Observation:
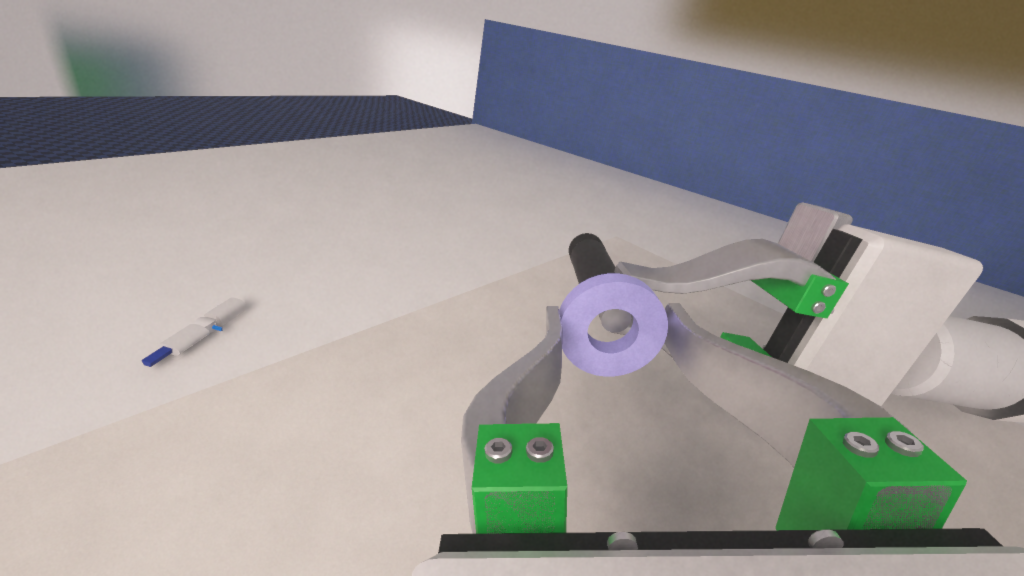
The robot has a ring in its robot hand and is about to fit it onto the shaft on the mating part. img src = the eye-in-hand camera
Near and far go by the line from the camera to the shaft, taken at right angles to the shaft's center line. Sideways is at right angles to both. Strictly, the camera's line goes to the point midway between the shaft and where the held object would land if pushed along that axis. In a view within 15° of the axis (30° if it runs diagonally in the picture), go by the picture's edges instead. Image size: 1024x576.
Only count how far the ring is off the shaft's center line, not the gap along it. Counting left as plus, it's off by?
3 mm
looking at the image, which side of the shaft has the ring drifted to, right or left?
left
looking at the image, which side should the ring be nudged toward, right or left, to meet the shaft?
right
